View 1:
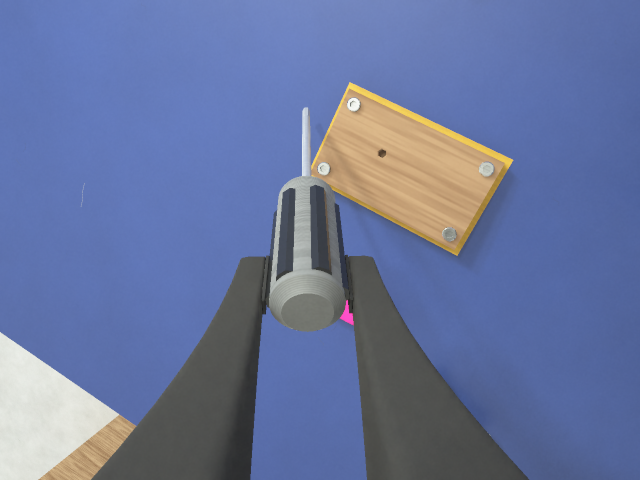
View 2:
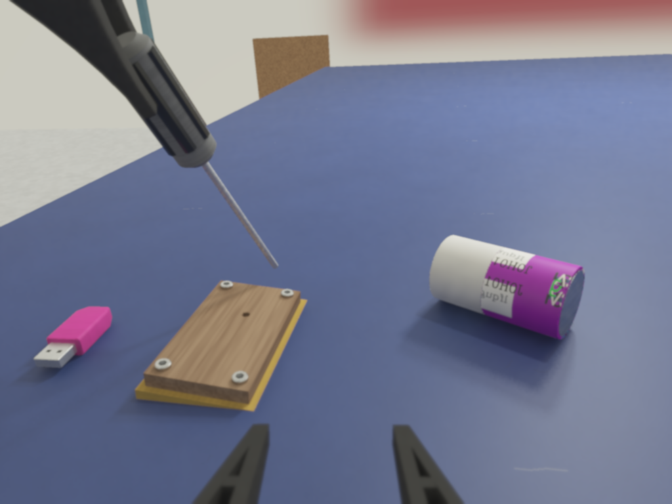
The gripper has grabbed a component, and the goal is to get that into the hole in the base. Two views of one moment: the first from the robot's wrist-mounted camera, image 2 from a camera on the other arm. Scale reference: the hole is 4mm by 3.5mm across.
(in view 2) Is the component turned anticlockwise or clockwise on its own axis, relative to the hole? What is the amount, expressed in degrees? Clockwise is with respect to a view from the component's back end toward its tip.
Can't tell exactly from this view: probably between 11.0° anticlockwise and 43.0° anticlockwise. I'd look again from closer, or from another side.
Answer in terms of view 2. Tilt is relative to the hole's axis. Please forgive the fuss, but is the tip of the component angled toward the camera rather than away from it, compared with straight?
No
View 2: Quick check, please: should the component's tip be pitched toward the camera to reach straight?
Yes
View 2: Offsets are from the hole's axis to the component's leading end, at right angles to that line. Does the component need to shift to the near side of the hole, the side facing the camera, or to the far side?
near
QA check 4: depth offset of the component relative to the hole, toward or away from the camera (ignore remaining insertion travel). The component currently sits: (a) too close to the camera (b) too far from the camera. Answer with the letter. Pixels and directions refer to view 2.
b
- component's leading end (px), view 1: (306, 110)
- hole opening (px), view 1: (381, 153)
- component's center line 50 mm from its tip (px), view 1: (306, 157)
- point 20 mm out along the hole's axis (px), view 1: (374, 152)
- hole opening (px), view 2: (245, 314)
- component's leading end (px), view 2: (275, 266)
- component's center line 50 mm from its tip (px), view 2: (232, 204)
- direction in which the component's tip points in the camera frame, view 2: [0.32, 0.60, 0.73]
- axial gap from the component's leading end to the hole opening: 5.3 mm
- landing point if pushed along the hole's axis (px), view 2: (275, 275)
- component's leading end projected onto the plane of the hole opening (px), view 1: (309, 111)
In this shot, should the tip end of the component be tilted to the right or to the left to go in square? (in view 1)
It should be tilted to the right.
